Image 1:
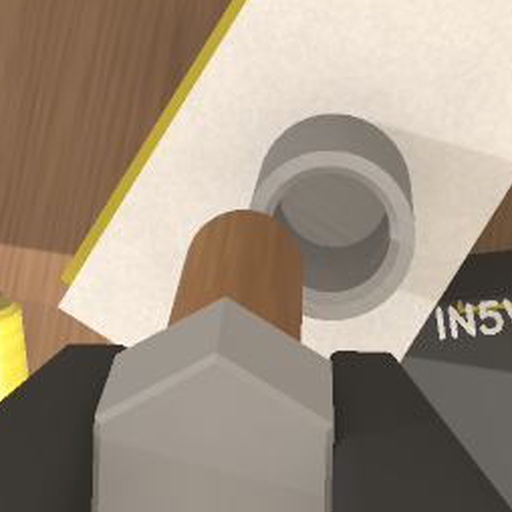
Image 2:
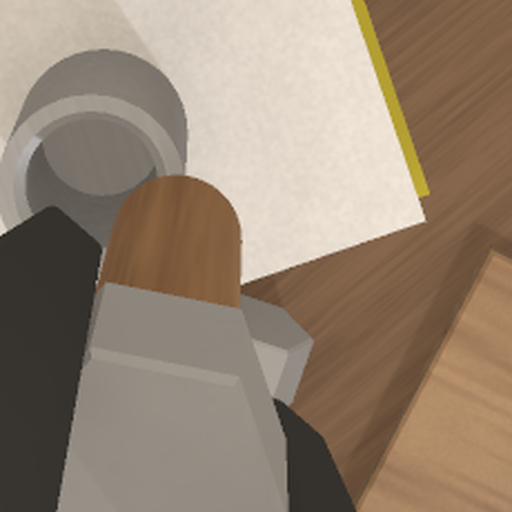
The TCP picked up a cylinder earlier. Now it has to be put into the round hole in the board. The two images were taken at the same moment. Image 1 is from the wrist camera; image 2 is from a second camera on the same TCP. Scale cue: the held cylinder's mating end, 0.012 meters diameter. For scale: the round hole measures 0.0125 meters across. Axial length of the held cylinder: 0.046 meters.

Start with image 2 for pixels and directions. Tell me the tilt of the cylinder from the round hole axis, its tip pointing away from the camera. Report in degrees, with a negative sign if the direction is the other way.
1.3
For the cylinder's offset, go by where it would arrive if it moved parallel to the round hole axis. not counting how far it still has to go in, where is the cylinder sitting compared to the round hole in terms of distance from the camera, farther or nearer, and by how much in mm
farther, 2.5 mm
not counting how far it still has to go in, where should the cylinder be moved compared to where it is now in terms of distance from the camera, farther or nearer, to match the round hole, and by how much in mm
nearer, 2.5 mm
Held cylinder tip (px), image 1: (243, 268)
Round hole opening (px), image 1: (329, 235)
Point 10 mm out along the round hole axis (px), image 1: (326, 268)
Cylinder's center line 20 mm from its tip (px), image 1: (232, 346)
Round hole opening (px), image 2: (90, 187)
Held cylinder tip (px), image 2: (176, 239)
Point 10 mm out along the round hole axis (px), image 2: (81, 227)
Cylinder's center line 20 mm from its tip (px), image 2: (163, 328)
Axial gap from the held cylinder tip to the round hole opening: 3.5 mm
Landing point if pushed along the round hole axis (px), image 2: (177, 225)
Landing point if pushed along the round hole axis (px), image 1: (246, 256)
